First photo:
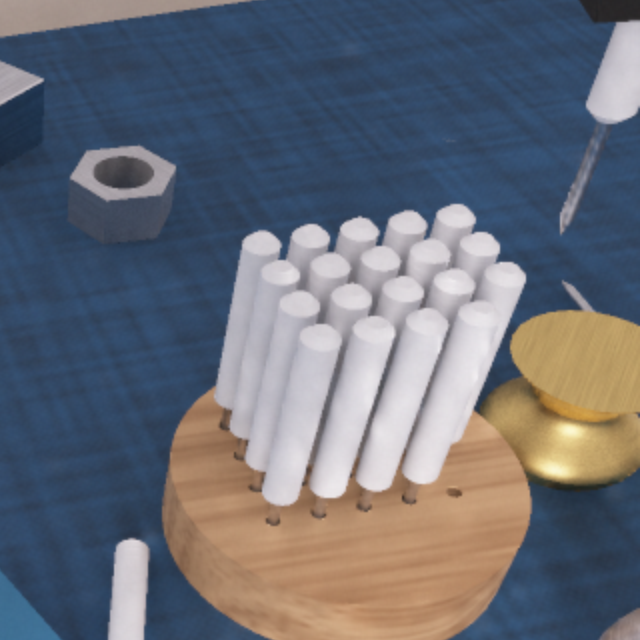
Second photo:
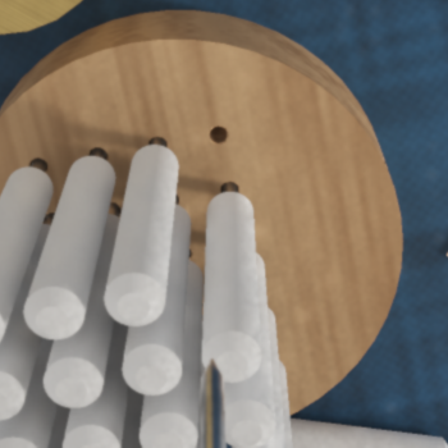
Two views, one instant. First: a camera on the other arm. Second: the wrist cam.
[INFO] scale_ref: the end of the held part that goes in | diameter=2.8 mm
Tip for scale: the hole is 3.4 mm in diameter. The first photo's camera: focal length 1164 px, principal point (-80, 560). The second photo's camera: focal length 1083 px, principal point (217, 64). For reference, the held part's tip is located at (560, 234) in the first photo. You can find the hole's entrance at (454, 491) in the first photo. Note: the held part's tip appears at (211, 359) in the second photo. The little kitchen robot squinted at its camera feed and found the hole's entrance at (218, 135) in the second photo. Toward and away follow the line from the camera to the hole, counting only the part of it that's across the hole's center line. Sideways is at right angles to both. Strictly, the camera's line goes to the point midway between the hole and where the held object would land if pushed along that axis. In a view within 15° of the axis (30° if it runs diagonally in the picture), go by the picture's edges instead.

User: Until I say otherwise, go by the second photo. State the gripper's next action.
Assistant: It's lined up and straight, so slide it straight in.
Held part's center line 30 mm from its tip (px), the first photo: (617, 92)
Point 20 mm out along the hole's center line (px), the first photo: (479, 432)
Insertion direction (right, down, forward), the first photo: [0.05, 0.66, 0.75]
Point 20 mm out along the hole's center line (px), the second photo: (217, 179)
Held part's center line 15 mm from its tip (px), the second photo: (213, 440)
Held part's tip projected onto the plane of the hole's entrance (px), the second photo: (216, 136)
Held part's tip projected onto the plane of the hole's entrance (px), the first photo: (452, 490)
